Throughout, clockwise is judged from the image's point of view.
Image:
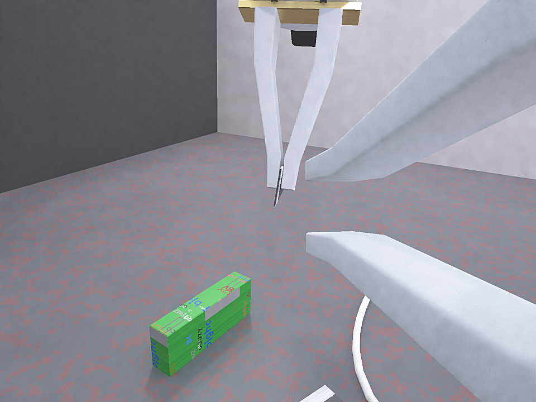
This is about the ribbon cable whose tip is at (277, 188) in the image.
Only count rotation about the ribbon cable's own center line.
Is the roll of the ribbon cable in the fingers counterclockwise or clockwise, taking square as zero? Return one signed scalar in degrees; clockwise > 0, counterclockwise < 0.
5.8
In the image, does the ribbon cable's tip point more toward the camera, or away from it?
toward
